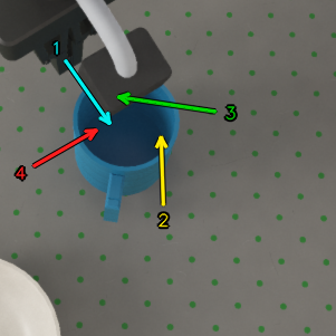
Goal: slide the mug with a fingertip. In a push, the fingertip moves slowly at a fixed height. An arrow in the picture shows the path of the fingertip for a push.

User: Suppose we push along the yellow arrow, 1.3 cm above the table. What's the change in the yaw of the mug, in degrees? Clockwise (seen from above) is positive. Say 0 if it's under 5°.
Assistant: -35
